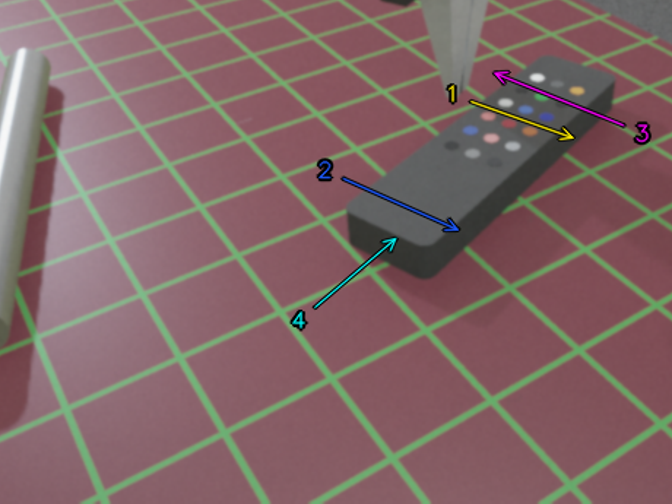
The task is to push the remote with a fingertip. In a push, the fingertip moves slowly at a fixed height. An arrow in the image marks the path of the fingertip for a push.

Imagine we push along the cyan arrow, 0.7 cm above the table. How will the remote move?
It slides along with almost no turn.
